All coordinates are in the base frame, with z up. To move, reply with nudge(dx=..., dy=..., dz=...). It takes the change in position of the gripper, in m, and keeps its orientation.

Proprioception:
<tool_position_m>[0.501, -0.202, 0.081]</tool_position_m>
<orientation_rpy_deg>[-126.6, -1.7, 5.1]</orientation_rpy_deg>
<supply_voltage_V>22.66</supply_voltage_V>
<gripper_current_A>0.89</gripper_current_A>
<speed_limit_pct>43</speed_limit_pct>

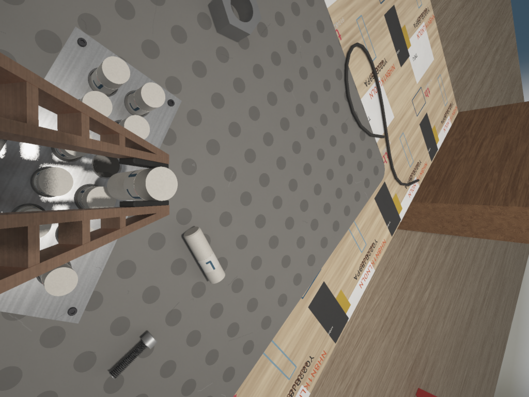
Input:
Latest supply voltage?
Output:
22.66 V

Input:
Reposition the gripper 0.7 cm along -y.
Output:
nudge(dx=0.000, dy=-0.007, dz=0.000)
